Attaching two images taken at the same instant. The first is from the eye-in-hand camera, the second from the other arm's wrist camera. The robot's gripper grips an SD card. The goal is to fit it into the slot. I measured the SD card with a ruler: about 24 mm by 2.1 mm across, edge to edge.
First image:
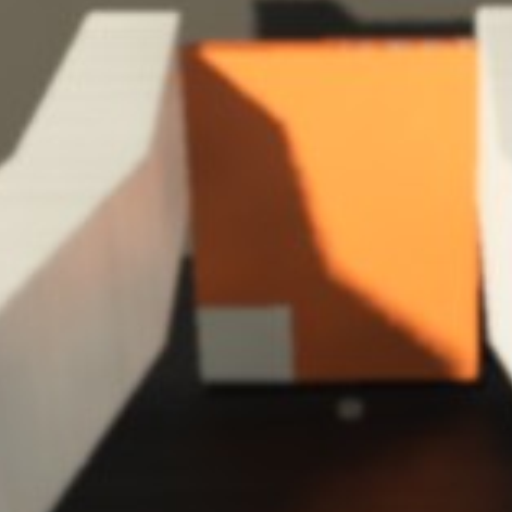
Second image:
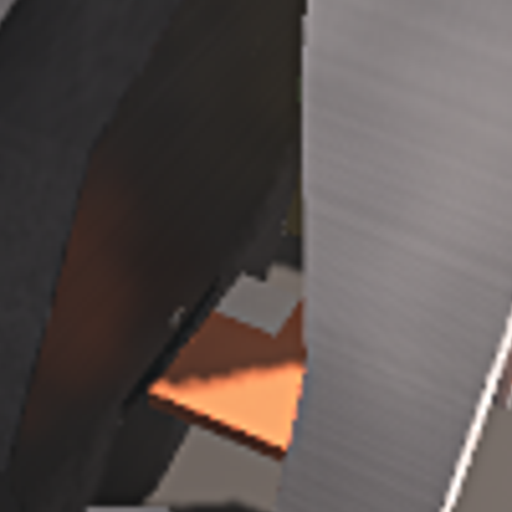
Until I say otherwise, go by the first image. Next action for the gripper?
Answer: Twist the SD card 2° counterclockwise, as seen from its tail end. Shift the SD card 0.9 mm right and 2.2 mm farther from the camera. Then push it straight in.
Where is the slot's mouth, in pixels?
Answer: (349, 380)
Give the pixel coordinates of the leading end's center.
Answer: (339, 373)
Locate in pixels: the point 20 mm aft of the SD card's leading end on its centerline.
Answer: (333, 176)
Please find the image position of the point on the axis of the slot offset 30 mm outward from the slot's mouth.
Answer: (341, 81)
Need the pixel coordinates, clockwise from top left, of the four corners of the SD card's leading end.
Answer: (204, 368), (474, 365), (475, 379), (202, 382)
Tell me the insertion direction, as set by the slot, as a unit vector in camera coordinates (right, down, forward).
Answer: [0.02, 0.88, 0.47]
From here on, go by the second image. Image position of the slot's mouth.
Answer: (171, 346)
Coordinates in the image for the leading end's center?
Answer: (195, 335)
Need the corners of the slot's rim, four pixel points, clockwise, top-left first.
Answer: (218, 277), (215, 294), (120, 421), (122, 404)
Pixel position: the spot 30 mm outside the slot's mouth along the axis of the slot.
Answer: (419, 452)
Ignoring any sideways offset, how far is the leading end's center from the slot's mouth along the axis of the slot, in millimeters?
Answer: 2.3 mm
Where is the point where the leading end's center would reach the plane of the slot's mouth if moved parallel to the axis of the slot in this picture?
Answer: (177, 327)
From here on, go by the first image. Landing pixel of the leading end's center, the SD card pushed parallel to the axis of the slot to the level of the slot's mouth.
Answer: (339, 395)
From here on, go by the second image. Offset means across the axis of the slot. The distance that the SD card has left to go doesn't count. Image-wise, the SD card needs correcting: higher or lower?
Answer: Lower
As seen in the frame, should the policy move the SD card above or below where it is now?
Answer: Below
